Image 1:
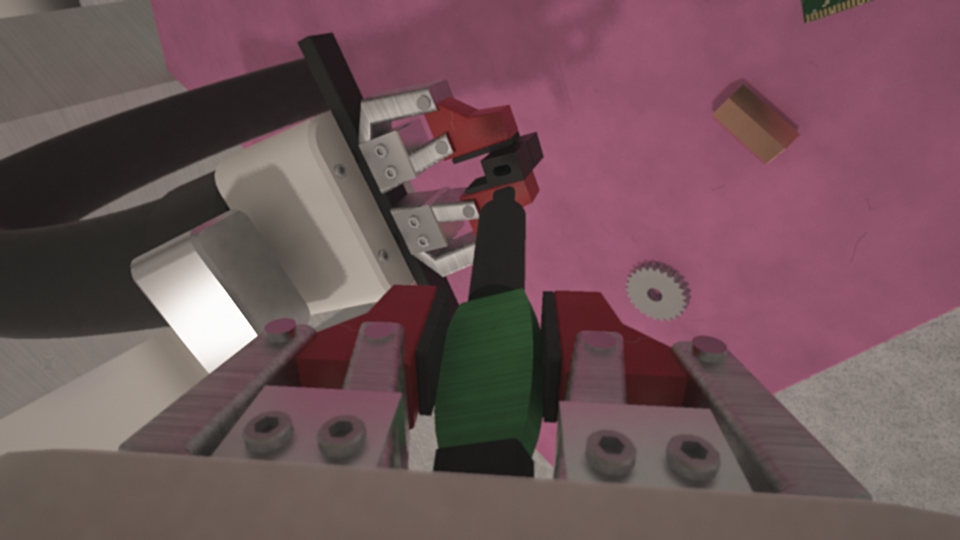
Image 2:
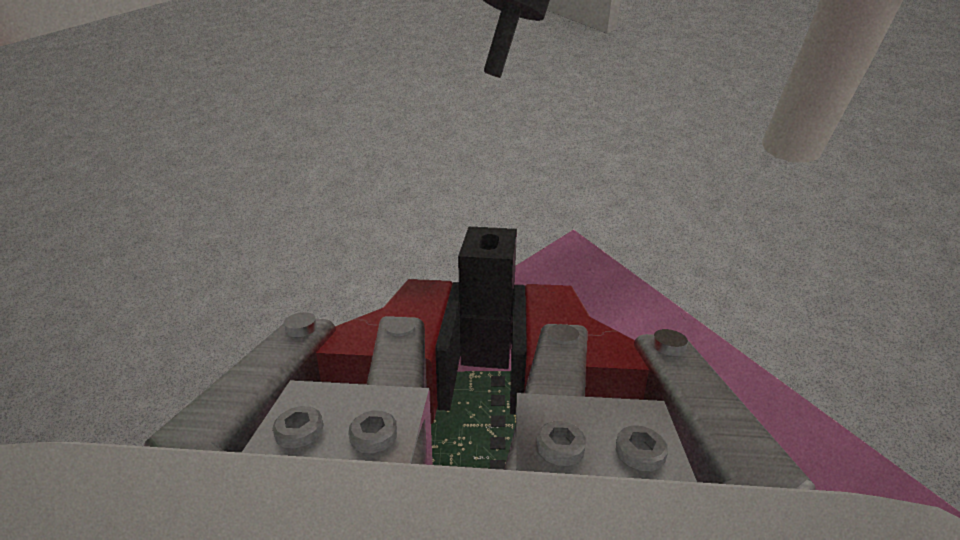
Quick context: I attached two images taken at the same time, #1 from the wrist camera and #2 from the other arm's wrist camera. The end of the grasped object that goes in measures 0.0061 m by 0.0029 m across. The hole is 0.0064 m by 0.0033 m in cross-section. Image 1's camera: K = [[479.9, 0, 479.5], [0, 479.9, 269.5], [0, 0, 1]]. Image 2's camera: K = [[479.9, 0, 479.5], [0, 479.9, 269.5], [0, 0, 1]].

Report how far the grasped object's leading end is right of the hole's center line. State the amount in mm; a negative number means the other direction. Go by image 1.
10
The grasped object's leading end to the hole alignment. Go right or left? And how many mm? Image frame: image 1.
10 mm left
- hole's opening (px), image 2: [489, 241]
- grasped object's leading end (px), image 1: [504, 192]
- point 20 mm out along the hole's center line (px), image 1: [477, 194]
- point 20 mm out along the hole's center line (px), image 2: [490, 125]
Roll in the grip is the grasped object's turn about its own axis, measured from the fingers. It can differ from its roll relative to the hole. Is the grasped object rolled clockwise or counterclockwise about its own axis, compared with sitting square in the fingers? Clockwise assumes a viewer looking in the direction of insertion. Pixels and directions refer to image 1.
counterclockwise
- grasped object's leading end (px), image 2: [492, 74]
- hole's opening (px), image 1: [501, 170]
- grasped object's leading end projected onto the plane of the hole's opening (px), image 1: [532, 160]
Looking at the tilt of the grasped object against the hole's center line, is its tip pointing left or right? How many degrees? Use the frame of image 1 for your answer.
17° left
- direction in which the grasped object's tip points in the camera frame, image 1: [0.08, -0.68, 0.73]
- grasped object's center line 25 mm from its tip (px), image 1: [499, 256]
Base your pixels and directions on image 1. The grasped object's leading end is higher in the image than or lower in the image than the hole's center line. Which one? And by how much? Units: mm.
5 mm higher
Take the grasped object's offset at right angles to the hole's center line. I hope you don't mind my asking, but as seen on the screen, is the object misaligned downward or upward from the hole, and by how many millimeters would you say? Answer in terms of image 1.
Upward, 5 mm
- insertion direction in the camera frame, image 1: [0.37, -0.50, 0.78]
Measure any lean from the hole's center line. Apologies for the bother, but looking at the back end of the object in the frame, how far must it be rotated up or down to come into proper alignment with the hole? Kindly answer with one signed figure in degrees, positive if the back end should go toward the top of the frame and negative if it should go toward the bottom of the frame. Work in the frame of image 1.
+11°
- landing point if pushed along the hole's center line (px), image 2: [490, 217]
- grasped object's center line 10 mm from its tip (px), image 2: [511, 11]
